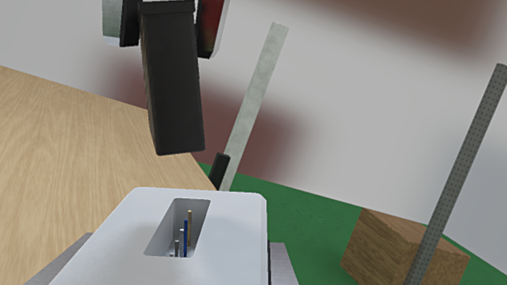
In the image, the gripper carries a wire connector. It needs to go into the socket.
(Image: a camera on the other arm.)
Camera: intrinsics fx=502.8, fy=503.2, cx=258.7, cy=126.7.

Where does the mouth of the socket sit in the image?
[182, 223]

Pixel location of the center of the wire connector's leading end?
[173, 139]

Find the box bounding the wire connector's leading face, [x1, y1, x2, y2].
[149, 126, 206, 156]

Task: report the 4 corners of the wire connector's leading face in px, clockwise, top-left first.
[149, 130], [186, 126], [206, 150], [156, 156]

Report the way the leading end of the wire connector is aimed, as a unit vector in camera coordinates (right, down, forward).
[0.07, 0.99, 0.15]

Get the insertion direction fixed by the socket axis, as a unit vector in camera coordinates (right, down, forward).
[-0.05, 0.98, 0.17]

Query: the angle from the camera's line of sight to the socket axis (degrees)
69°

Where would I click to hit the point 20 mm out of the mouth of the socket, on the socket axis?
[184, 130]

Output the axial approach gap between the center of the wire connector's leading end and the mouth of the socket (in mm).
18.5 mm

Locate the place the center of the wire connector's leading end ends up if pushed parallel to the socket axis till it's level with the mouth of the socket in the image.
[171, 226]

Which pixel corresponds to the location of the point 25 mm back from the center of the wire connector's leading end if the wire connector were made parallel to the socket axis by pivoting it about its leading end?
[177, 12]

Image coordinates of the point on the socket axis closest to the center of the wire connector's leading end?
[184, 137]

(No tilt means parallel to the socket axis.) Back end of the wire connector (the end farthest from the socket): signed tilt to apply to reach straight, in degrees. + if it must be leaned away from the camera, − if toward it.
-2°

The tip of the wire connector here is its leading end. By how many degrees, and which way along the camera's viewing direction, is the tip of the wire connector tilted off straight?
2° toward the camera

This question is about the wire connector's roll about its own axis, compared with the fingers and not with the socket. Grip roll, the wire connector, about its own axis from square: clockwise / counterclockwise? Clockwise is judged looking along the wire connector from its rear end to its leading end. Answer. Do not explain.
Counterclockwise

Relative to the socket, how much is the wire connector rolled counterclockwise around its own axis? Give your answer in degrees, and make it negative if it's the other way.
15

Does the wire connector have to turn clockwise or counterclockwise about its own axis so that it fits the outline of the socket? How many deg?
Clockwise, 15°

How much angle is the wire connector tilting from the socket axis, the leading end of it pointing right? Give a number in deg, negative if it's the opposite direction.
7

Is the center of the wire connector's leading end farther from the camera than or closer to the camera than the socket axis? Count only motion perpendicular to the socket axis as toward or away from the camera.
Closer
